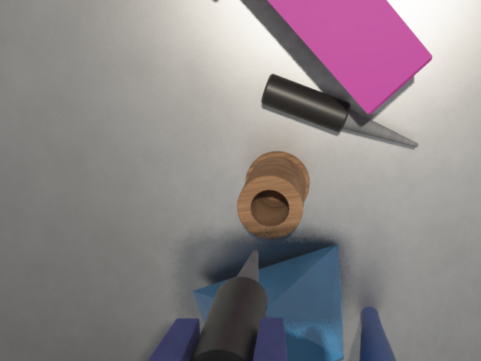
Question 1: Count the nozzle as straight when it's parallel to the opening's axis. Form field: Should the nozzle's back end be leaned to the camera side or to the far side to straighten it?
The back end should be leaned 2° to the far side.
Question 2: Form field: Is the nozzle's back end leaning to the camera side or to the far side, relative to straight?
The back end leans 2° to the camera side.
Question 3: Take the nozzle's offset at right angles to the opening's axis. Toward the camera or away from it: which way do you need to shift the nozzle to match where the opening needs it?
Toward
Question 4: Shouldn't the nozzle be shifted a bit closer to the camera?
Yes
